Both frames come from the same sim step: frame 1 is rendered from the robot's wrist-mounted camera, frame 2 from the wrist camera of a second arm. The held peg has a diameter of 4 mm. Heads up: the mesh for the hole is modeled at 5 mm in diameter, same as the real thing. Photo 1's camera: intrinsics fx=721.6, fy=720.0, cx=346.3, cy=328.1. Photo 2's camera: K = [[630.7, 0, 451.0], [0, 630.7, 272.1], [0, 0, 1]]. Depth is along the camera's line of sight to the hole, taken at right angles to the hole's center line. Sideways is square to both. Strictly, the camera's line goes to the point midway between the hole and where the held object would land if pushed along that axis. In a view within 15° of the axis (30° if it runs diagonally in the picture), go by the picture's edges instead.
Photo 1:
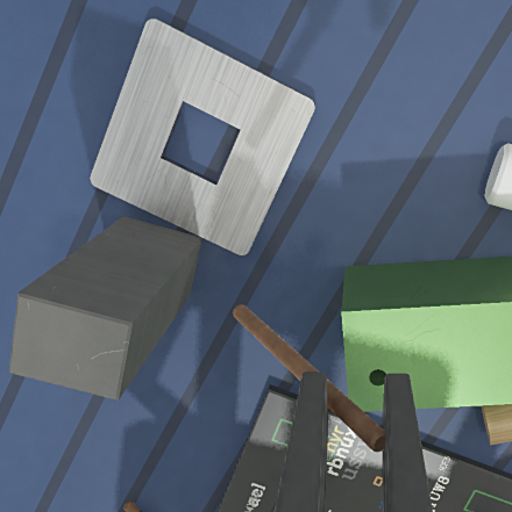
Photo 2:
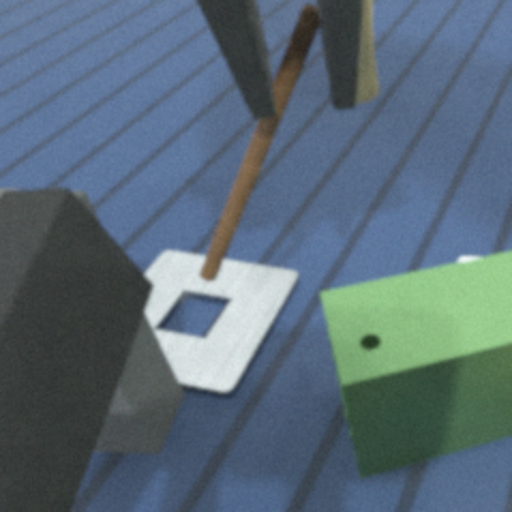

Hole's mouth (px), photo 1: (378, 377)
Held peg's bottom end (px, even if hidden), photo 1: (239, 311)
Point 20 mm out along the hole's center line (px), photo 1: (379, 412)
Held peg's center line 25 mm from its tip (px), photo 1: (279, 347)
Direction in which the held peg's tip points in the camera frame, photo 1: [-0.47, -0.35, 0.81]
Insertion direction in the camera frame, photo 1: [0.02, -0.37, 0.93]
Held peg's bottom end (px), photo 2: (207, 277)
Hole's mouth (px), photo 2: (370, 341)
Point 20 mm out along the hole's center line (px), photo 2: (362, 280)
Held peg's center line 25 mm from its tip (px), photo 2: (238, 197)
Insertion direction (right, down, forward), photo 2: [0.00, 0.72, 0.69]
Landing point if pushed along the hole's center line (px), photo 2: (216, 301)
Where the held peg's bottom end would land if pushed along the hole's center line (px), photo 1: (244, 300)
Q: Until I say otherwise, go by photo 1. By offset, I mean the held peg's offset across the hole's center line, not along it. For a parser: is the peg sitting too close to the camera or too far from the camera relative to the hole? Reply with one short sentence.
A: It is too close to the camera.
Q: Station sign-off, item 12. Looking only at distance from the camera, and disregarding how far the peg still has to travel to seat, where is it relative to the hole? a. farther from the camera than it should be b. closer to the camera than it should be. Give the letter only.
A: b
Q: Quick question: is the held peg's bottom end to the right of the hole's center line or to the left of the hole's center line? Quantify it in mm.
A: 39 mm left
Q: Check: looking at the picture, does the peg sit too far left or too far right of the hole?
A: Too far left
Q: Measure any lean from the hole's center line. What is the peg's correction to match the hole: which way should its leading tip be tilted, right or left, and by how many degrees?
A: Right, 29 degrees
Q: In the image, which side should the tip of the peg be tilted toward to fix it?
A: Right
